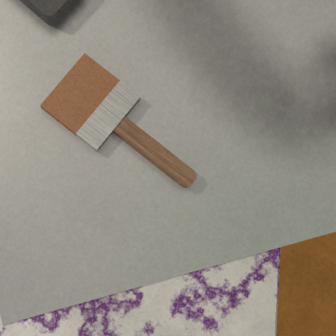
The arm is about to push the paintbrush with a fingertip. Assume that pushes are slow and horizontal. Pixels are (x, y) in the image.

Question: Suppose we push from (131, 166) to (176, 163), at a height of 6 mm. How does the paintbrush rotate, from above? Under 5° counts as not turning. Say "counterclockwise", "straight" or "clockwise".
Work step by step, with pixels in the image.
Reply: In the image, it goes mostly right.
The center of mass is at (111, 118).
The push's line passes below the center of mass.
Pushing right, below the center of mass, turns it counterclockwise.
Answer: counterclockwise
